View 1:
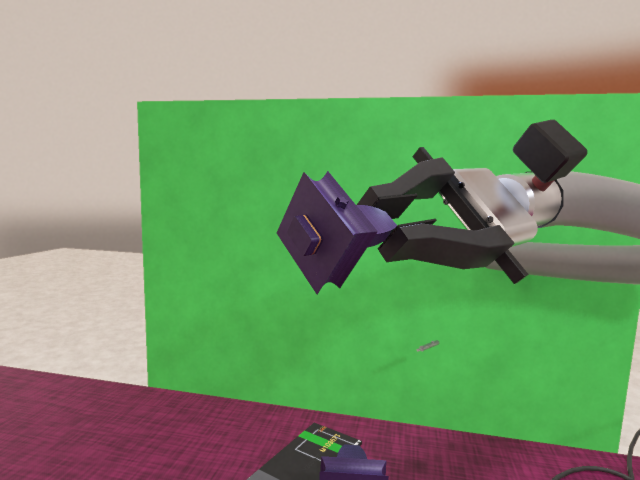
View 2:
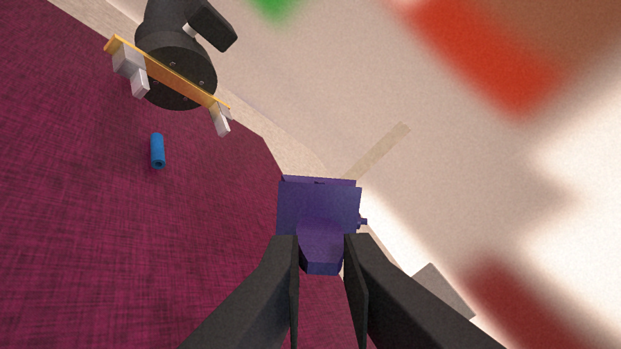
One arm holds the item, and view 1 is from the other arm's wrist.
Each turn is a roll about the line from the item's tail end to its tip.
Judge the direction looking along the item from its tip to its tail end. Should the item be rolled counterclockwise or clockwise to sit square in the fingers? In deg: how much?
6.0° clockwise

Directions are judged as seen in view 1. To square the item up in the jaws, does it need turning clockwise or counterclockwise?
clockwise
